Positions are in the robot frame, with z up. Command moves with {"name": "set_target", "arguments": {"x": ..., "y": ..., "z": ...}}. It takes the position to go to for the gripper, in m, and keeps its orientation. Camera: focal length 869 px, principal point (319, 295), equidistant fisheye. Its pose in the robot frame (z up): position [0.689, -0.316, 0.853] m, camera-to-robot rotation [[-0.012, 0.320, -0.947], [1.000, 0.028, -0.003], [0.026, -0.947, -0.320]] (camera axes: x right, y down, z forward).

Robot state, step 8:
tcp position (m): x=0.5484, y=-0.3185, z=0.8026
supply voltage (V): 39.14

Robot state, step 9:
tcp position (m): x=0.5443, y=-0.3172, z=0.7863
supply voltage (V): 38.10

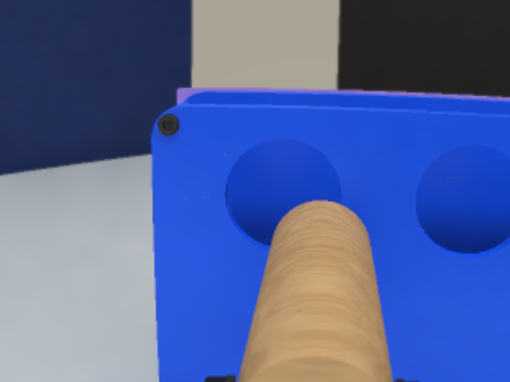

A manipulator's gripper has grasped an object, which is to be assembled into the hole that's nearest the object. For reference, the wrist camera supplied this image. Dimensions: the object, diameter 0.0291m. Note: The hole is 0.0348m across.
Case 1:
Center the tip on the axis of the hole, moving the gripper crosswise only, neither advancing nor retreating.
{"name": "set_target", "arguments": {"x": 0.5443, "y": -0.3289, "z": 0.8003}}
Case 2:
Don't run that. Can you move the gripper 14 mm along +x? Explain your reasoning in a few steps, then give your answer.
Now at x=0.5443, y=-0.3172, z=0.7863
Move by x=0.0140, y=0.0000, z=0.0000
x: 0.5443 + 0.0140 = 0.5583
y: -0.3172 + 0.0000 = -0.3172
z: 0.7863 + 0.0000 = 0.7863
Answer: {"name": "set_target", "arguments": {"x": 0.5583, "y": -0.3172, "z": 0.7863}}
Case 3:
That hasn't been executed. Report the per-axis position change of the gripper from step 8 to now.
x=-0.0041, y=0.0013, z=-0.0163
